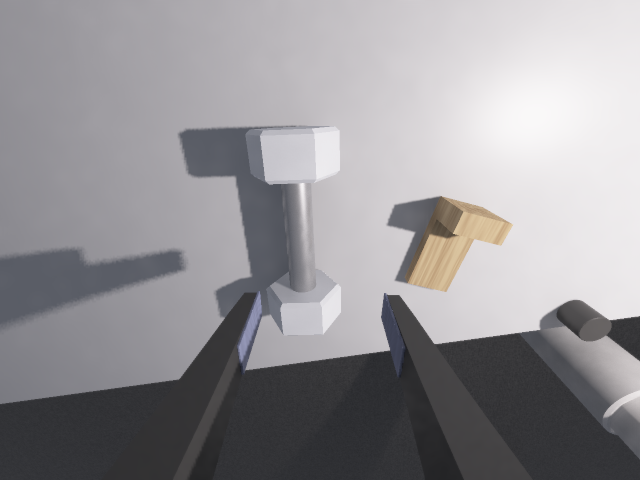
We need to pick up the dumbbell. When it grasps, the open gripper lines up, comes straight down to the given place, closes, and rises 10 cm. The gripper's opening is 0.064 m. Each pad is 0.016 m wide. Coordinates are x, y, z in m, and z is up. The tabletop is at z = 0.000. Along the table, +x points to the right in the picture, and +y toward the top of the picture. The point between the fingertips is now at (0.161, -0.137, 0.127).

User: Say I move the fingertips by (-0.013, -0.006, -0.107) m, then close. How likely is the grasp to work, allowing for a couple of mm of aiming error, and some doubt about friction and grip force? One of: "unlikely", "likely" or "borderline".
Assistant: likely

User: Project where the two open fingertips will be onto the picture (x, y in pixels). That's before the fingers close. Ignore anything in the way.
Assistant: (272, 234) and (344, 235)
